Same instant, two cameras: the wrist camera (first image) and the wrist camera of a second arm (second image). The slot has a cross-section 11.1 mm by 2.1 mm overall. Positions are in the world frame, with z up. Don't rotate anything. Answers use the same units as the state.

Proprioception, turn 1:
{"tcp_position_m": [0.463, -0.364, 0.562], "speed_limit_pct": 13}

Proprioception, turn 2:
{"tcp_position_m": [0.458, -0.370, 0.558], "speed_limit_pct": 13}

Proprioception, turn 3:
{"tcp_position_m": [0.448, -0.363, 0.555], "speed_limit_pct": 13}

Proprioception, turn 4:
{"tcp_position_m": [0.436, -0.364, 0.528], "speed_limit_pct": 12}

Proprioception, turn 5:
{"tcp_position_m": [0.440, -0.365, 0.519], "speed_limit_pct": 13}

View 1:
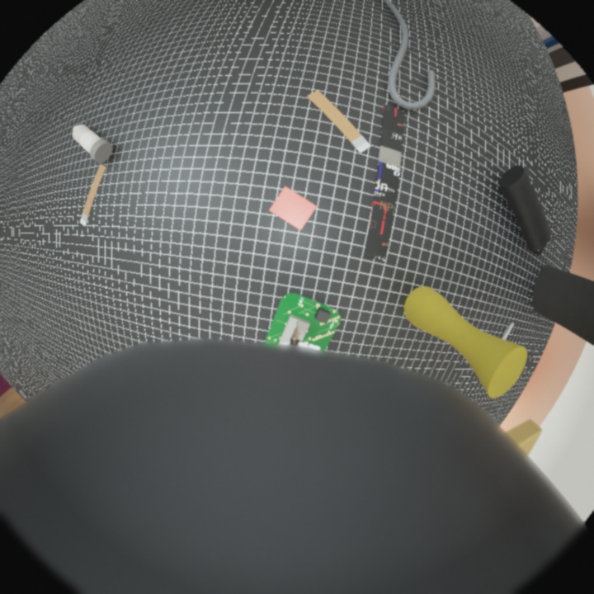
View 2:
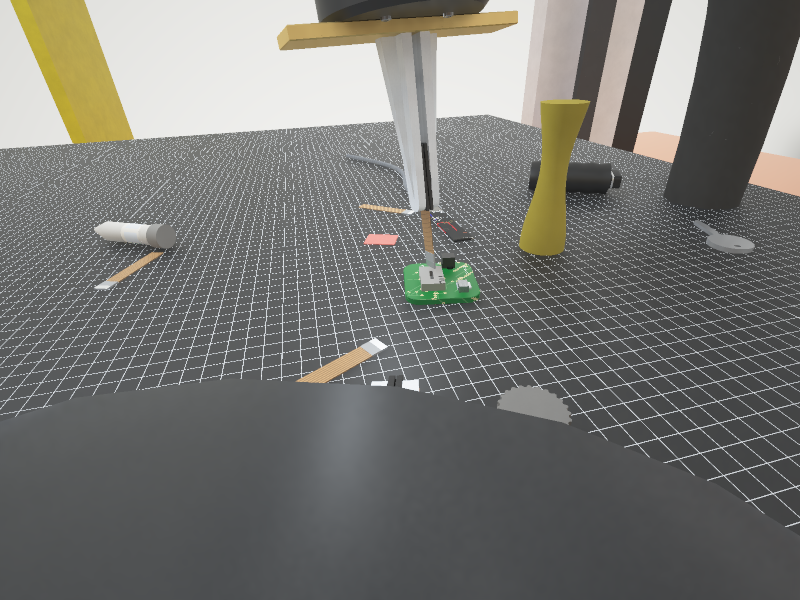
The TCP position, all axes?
[0.440, -0.365, 0.519]
